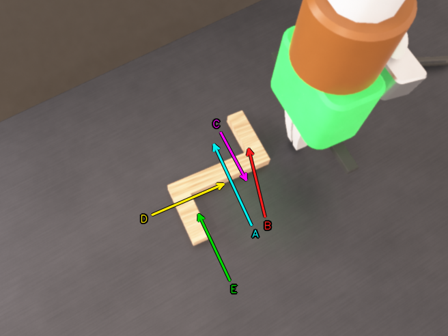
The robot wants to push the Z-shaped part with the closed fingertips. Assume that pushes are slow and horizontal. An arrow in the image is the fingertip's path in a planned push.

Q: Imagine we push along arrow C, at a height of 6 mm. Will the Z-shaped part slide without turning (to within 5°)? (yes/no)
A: no
